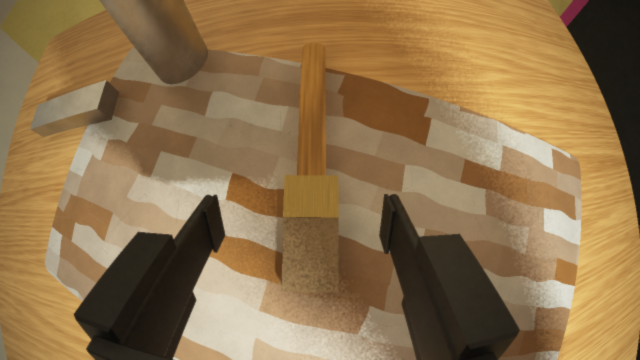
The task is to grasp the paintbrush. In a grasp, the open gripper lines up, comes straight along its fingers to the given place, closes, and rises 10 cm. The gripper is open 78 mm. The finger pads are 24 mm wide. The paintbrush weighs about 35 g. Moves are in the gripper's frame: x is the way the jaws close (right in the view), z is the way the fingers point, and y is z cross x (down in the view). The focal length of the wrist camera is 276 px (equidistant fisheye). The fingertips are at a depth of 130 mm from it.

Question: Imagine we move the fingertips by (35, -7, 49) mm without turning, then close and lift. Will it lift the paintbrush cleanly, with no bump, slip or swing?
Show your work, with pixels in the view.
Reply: Open fingertips: (298, 165) and (419, 165)
Their height above the table: 14 mm
Way in: a finger hits the paintbrush at (297, 187).
Answer: No.
